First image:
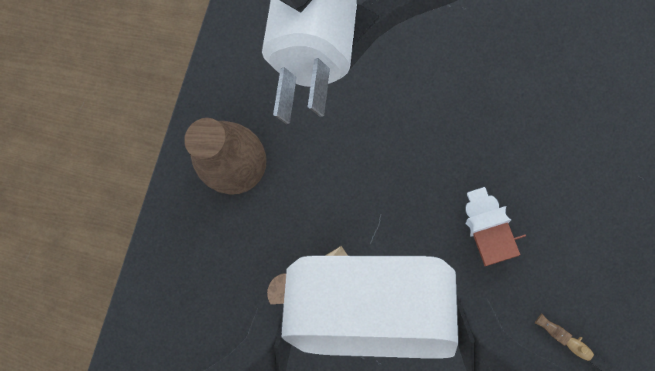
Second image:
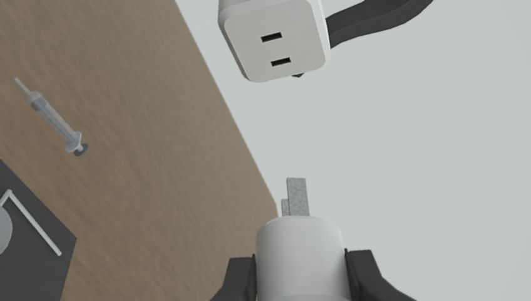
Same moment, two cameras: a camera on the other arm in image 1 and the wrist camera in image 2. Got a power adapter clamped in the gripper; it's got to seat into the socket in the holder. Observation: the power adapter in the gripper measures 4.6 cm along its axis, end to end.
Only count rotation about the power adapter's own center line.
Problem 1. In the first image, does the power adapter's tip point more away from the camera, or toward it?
Toward
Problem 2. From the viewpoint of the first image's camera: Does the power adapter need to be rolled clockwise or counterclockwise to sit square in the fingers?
Clockwise
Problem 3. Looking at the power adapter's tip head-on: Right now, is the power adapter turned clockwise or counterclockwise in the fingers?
Counterclockwise
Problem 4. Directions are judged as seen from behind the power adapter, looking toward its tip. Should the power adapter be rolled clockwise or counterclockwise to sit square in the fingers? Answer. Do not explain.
Counterclockwise
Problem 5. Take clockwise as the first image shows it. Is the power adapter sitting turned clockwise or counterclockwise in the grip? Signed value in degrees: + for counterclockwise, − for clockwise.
12
